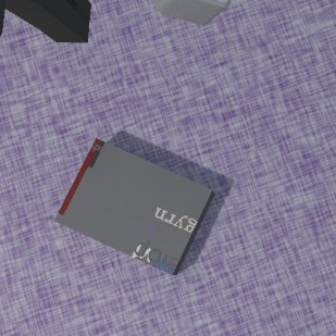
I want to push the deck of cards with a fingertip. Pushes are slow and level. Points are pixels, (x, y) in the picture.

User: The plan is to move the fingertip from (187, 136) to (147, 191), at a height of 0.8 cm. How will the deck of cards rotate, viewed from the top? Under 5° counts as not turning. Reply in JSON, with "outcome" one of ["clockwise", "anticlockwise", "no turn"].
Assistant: {"outcome": "no turn"}
